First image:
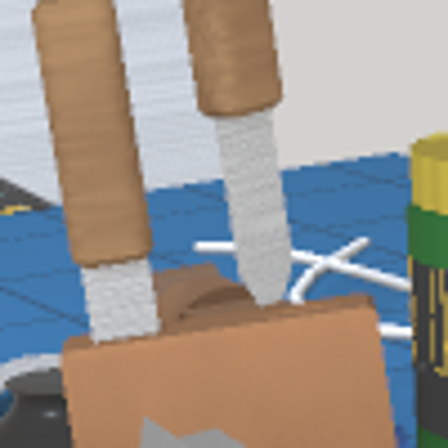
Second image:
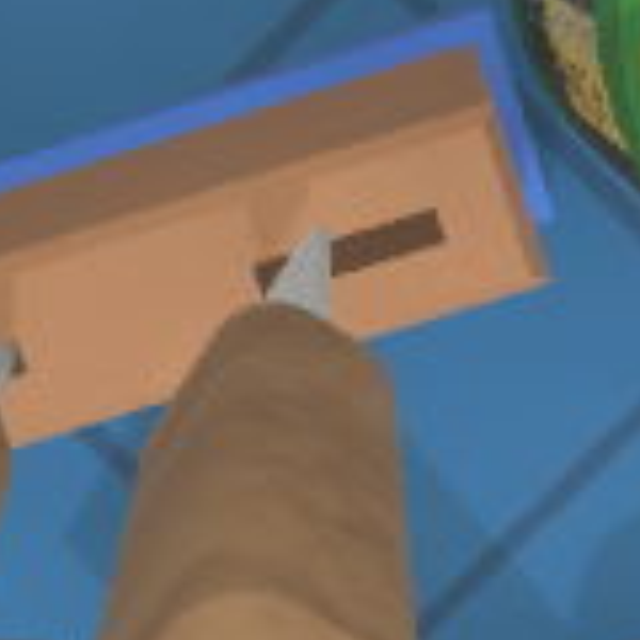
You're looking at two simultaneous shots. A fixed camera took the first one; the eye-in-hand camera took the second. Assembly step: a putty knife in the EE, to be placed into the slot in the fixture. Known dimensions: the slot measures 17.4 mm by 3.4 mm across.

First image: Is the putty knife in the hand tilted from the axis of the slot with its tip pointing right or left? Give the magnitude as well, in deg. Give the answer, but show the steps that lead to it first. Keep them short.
Tip at (271, 302)
50 mm back along its center line: (238, 85)
If it were straight, that would be at (238, 86)
The difference has a component of 0.1 px right
At about 4.5 px/mm, that's 0.1 / 4.5 = 0.0 mm
Its back end leans asin(0.0 / 50) = 0° that way
=> 0°
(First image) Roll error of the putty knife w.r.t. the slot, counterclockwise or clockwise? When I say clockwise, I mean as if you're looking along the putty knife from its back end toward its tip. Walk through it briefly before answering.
Across its tip, its midline runs from (260, 306) to (282, 299)
Matched to the slot, that would run from (257, 304) to (285, 300)
So it's rolled about 40° counterclockwise
=> counterclockwise
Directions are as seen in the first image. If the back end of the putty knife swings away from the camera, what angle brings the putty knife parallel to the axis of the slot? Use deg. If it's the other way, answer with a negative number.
-1
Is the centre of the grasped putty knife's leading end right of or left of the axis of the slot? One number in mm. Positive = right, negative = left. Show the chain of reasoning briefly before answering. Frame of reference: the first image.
Tip at (271, 302), slot at (301, 309)
Gap along the axis ≈ 2.5 mm
Pushed straight in, it lands at (273, 313)
Its miss has a component of 28.4 px left
Scale that way ≈ 4.43 px/mm
Offset = 28.4 / 4.43 = 6.4 mm
=> -6.4
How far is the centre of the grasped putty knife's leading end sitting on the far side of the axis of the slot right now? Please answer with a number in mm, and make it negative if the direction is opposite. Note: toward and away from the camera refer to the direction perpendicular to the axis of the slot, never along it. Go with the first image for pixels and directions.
0.3
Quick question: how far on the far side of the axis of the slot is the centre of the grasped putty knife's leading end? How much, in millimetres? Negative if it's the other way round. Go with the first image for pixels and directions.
0.3
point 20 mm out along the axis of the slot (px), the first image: (288, 223)
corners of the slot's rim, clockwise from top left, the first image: (262, 313), (339, 301), (339, 305), (263, 316)
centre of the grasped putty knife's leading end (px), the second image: (280, 279)
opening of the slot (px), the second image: (348, 253)
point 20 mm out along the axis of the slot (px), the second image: (352, 314)
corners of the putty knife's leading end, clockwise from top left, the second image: (296, 247), (302, 251), (263, 311), (257, 307)
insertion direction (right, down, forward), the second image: [0.02, -0.19, 0.98]
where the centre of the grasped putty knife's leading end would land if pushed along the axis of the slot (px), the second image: (280, 272)
